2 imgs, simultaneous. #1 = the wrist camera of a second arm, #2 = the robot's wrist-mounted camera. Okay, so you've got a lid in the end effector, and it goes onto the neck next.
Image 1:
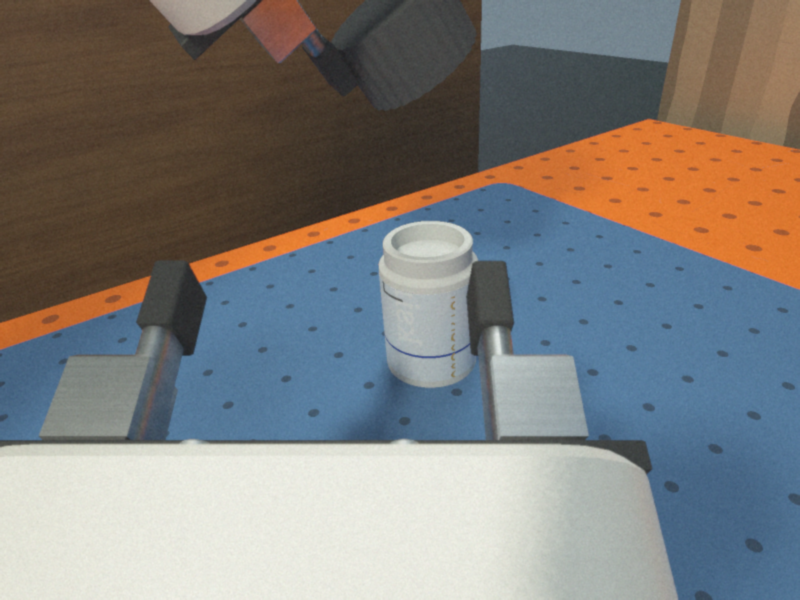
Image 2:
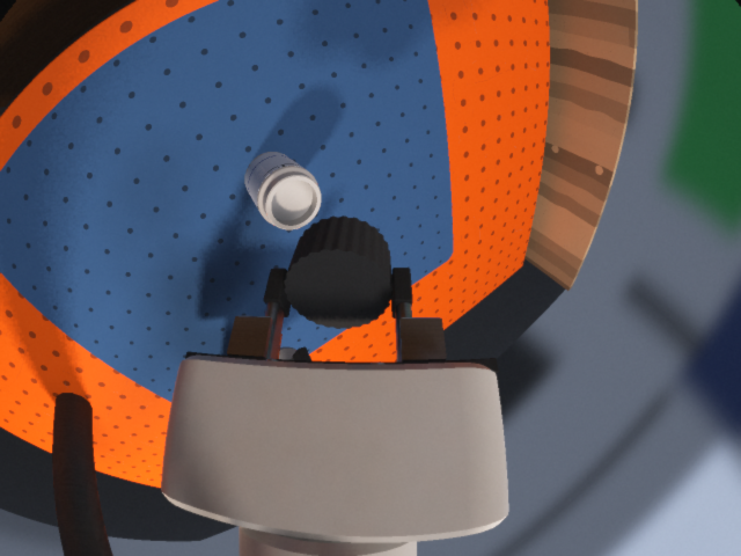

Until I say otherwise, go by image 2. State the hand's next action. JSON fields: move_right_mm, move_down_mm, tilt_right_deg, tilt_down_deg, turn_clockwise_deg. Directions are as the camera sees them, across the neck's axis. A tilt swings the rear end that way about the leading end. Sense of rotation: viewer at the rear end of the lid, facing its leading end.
{"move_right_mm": 0.2, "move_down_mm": -0.6, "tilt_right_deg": 33, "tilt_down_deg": 0, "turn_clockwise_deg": 0}
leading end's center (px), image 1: (421, 67)
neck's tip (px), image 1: (427, 239)
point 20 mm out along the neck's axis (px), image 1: (426, 198)
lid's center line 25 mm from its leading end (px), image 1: (384, 8)
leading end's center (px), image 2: (342, 257)
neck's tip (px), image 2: (294, 203)
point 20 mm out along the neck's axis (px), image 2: (304, 214)
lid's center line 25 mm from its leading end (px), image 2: (337, 292)
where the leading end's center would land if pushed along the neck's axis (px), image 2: (294, 204)
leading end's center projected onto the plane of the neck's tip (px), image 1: (427, 240)
